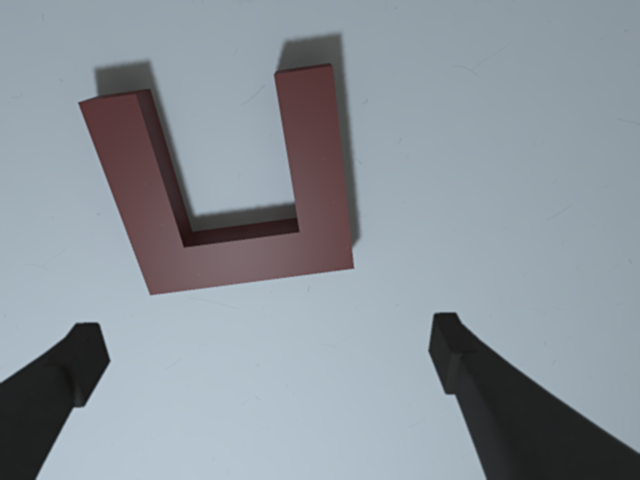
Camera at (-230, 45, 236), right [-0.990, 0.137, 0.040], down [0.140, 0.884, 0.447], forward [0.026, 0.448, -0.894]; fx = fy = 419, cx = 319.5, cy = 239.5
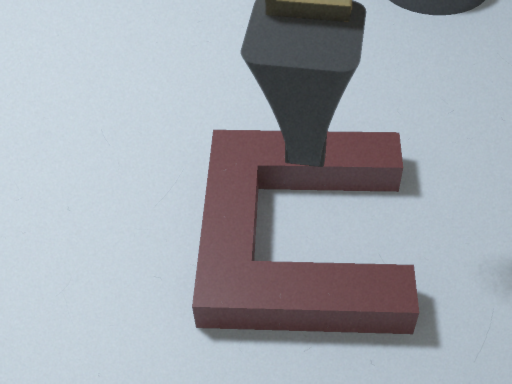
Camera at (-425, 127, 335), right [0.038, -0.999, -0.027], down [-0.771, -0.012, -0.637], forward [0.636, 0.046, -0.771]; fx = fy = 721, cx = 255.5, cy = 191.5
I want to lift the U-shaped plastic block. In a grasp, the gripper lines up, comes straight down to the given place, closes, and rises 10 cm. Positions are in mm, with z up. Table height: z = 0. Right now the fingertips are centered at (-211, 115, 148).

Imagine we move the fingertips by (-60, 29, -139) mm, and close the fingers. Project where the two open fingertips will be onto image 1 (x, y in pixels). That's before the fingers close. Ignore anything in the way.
(323, 208) and (467, 205)

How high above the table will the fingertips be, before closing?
9 mm

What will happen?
A finger hits the U-shaped plastic block on the way in.

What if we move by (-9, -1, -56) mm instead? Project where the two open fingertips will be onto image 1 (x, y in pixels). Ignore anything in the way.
(189, 237) and (411, 232)

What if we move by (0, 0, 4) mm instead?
(99, 353) and (434, 343)

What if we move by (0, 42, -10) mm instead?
(165, 420) and (424, 410)
